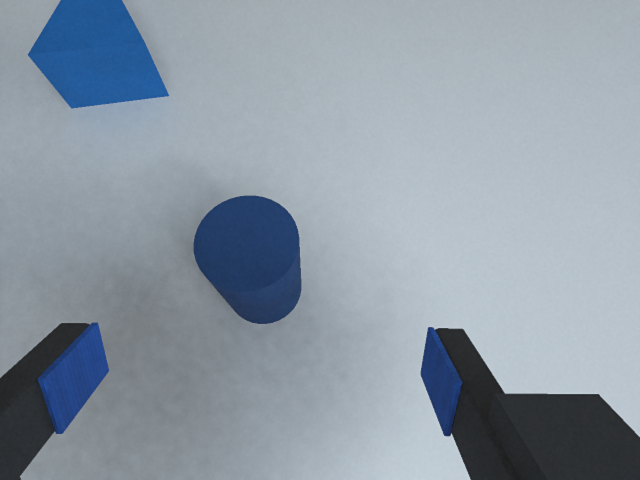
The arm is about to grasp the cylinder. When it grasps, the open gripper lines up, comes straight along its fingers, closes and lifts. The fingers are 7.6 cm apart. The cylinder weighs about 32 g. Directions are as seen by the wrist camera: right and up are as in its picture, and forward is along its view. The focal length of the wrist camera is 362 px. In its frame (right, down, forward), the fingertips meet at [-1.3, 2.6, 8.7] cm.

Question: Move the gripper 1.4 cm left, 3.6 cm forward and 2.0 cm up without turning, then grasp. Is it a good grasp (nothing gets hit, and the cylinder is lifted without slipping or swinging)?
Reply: Yes
